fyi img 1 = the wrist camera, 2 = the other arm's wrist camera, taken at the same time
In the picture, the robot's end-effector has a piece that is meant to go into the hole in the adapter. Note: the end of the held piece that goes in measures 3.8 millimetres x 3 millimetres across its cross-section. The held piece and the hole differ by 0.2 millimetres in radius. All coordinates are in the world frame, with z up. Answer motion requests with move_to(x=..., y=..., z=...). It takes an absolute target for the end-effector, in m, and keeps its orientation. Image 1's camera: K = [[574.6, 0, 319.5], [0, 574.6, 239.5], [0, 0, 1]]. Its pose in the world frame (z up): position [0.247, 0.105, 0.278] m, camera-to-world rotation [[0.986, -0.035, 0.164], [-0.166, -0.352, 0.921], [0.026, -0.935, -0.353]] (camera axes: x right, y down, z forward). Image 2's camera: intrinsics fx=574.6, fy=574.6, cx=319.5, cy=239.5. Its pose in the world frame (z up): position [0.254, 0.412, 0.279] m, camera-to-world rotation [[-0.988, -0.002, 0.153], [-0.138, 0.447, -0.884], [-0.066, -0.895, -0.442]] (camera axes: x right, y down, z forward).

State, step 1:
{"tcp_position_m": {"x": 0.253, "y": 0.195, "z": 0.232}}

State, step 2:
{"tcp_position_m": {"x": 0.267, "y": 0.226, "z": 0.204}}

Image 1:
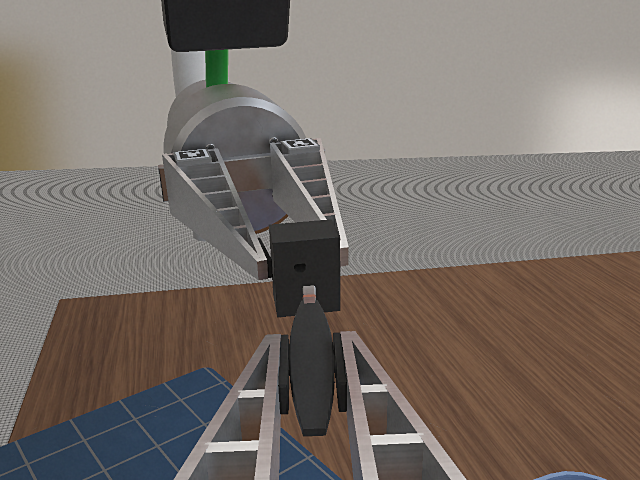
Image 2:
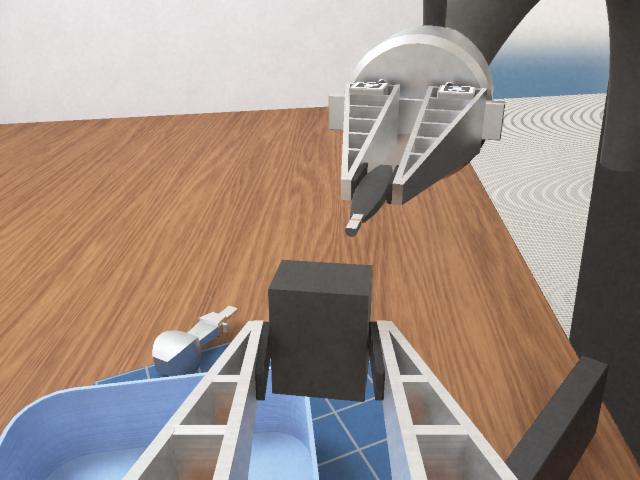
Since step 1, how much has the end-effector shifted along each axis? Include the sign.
{"x": 0.014, "y": 0.031, "z": -0.028}
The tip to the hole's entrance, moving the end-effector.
move_to(x=0.268, y=0.255, z=0.199)
